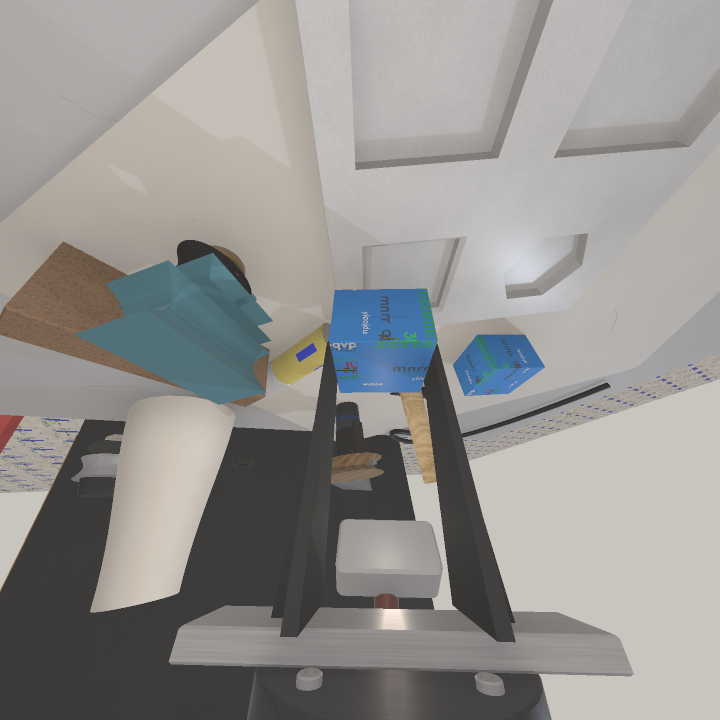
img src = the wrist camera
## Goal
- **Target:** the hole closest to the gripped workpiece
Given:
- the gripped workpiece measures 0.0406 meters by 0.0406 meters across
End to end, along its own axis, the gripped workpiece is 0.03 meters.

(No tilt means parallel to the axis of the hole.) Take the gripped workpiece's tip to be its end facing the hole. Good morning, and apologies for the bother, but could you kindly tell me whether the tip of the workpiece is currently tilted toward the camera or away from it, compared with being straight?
Away
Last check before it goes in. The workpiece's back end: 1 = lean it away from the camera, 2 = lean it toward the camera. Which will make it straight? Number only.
1
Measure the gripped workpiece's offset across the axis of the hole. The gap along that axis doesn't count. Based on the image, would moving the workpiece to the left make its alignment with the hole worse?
Yes
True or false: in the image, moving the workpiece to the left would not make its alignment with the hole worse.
False
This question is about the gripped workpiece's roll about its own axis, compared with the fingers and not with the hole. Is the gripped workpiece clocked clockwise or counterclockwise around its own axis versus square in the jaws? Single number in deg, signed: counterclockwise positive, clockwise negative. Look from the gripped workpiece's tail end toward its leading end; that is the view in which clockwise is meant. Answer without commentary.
0
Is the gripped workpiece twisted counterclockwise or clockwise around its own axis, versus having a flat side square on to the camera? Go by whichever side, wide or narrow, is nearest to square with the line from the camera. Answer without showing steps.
clockwise
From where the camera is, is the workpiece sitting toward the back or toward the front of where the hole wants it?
back
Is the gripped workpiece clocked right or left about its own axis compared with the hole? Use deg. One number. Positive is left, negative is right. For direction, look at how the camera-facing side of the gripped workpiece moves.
0
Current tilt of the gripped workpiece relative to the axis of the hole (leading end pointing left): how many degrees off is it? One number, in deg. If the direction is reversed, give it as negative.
-7
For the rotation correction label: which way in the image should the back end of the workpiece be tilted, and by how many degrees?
Right, 7°
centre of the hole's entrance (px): (408, 284)
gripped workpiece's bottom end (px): (379, 321)
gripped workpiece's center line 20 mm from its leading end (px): (380, 352)
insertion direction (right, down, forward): [-0.13, -0.83, 0.54]
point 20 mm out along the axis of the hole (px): (418, 313)
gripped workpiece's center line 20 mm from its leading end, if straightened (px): (386, 353)
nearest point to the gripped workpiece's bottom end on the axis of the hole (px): (414, 300)
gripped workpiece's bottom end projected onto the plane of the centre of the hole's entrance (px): (375, 305)
